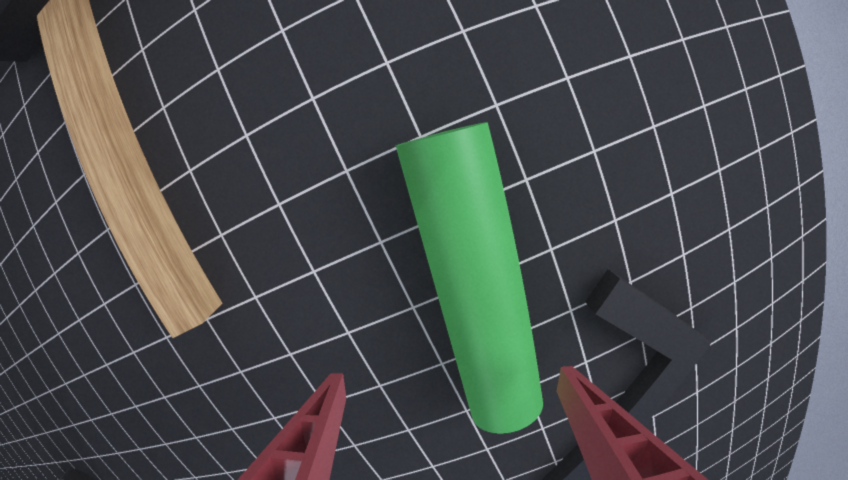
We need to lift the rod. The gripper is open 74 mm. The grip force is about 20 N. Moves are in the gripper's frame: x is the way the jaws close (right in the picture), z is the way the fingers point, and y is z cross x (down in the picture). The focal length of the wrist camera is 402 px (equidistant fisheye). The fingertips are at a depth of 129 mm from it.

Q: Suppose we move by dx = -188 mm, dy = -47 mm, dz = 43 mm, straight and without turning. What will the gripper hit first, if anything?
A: The mallet

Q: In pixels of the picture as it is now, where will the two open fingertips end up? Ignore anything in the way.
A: (44, 231) and (128, 227)

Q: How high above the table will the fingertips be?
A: 11 mm

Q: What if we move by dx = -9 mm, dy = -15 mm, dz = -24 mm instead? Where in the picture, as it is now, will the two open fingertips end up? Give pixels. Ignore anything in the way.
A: (293, 392) and (561, 387)

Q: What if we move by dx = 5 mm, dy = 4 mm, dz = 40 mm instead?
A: (373, 339) and (542, 334)

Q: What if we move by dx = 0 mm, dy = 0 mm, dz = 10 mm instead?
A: (349, 370) and (550, 364)

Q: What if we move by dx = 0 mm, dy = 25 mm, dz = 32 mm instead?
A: (362, 389) and (529, 384)

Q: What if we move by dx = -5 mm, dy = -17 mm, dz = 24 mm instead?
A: (338, 310) and (534, 307)

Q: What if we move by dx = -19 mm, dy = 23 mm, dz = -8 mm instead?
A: (298, 445) and (505, 446)

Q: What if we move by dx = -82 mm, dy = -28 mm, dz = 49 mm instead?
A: (190, 261) and (338, 261)

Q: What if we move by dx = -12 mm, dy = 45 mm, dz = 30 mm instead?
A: (339, 423) and (499, 421)
